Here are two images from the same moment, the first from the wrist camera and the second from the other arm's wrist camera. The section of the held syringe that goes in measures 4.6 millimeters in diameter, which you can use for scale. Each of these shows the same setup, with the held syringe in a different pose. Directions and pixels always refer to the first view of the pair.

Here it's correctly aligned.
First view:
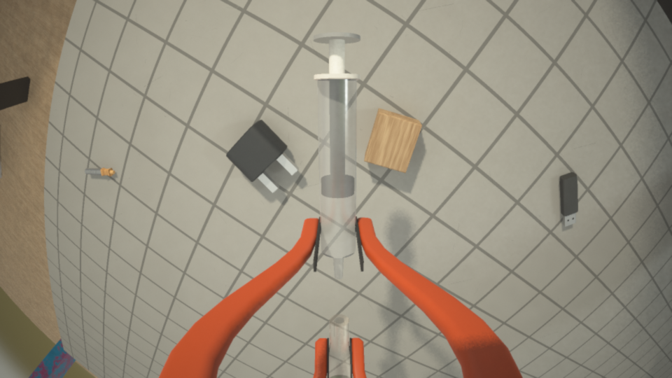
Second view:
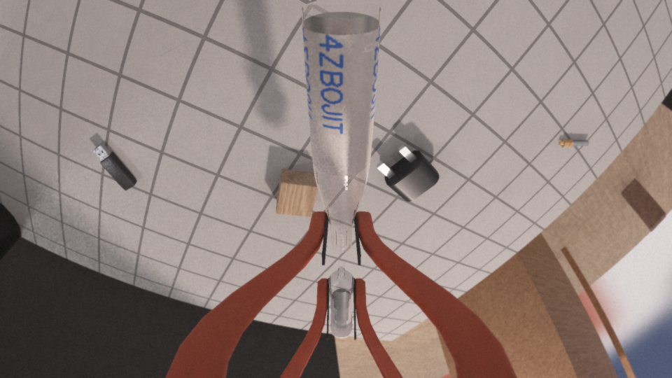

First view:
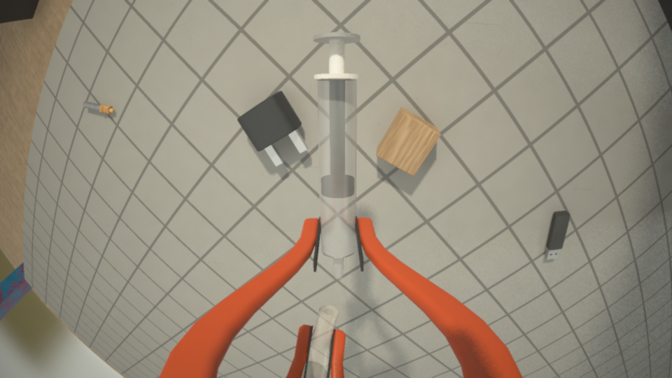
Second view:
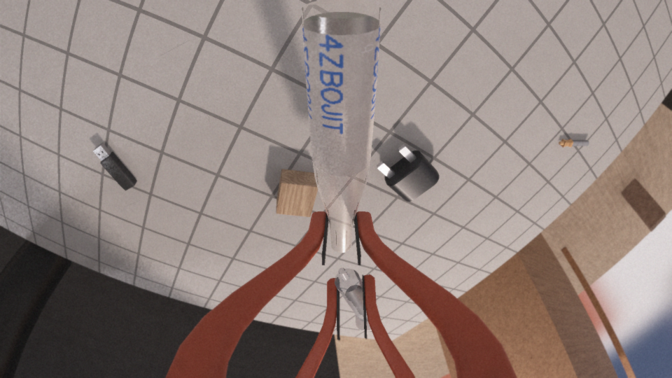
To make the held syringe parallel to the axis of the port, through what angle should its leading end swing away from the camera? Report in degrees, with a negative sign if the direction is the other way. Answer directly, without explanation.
2
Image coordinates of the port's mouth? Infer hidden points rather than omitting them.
(328, 311)
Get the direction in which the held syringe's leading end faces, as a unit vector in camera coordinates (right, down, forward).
[0.00, 0.96, 0.29]
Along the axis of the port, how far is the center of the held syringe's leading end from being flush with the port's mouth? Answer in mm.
24 mm

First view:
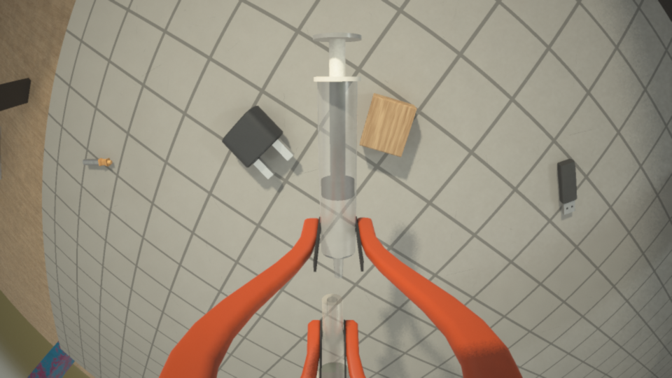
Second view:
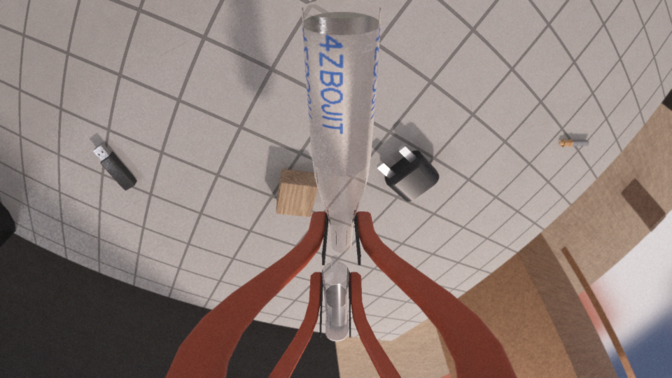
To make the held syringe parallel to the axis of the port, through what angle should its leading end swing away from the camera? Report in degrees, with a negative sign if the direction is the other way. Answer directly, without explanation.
-4
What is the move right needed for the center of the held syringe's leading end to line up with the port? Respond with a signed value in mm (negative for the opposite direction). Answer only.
-3
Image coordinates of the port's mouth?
(332, 299)
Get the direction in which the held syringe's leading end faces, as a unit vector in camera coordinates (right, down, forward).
[0.00, 0.94, 0.34]
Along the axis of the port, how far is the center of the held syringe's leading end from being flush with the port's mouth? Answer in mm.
13 mm
